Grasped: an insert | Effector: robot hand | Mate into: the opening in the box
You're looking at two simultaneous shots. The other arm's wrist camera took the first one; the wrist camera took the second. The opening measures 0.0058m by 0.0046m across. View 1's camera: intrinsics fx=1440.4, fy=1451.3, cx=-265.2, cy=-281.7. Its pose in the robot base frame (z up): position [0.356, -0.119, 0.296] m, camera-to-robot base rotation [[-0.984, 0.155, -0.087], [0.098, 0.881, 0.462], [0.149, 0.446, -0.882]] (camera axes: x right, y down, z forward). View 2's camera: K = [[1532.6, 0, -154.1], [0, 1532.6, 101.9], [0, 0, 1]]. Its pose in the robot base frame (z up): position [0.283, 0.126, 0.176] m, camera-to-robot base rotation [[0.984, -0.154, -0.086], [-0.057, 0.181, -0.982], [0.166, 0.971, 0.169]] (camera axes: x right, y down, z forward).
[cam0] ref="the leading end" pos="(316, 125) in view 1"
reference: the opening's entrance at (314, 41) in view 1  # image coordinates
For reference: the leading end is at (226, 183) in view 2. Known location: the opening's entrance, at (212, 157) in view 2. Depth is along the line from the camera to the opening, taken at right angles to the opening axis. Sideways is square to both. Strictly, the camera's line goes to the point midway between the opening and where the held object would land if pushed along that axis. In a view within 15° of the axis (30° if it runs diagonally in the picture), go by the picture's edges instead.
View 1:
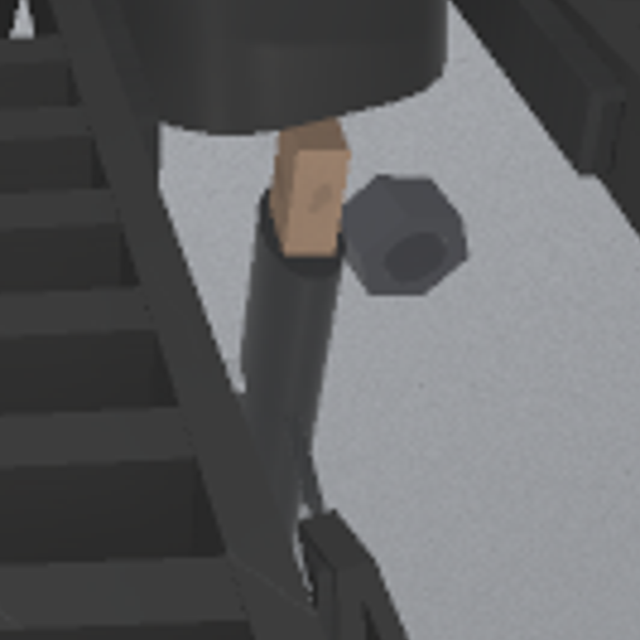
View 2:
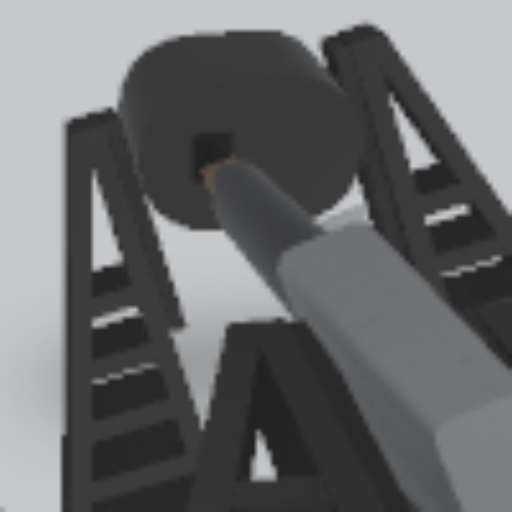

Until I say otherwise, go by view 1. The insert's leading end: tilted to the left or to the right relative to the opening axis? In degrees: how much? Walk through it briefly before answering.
Leading end at (316, 125)
30 mm back along its center line: (278, 379)
If it were straight, that would be at (321, 448)
The difference has a component of 43.5 px to the left
At about 12.87 px/mm, that's 43.5 / 12.87 = 3.4 mm
Its back end leans asin(3.4 / 30) = 7° that way, so its leading end points to the right
Final answer: 7 deg right

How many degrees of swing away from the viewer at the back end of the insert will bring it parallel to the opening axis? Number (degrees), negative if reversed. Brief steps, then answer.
Leading end at (316, 125)
30 mm back along its center line: (278, 379)
If it were straight, that would be at (321, 448)
The difference has a component of 53.9 px away from the viewer
At about 8.66 px/mm, that's 53.9 / 8.66 = 6.2 mm
Its back end leans asin(6.2 / 30) = 12° that way, so its leading end points toward the viewer
Final answer: -12

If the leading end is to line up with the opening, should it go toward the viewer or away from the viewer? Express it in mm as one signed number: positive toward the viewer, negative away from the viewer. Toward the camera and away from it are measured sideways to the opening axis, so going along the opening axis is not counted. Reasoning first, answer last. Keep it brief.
View 1: leading end at (316, 125), opening at (314, 41)
View 2: leading end at (226, 183), opening at (212, 157)
Let g be the gap along the axis, d the offset away from view 1's camera, and s the offset to the right in view 1
s ≈ 0.0 mm
In view 1 it looks 6.2 mm out along the axis: 0.87 g - 0.49 d = 6.2
In view 2 it looks 3.2 mm out along the axis: 0.45 g - 0.88 d + 0.15 s = 3.2
Solving: g = 7.1 mm, d = 0.0 mm
Final answer: 0.0
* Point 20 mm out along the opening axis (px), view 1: (318, 269)
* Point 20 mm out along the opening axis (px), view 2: (252, 238)
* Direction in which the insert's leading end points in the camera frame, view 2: [0.06, -0.15, 0.99]
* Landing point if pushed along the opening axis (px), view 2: (212, 156)
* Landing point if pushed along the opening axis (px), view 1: (314, 41)

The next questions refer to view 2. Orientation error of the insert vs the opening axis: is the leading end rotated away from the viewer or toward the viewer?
Away

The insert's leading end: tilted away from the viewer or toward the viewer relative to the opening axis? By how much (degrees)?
13 deg away
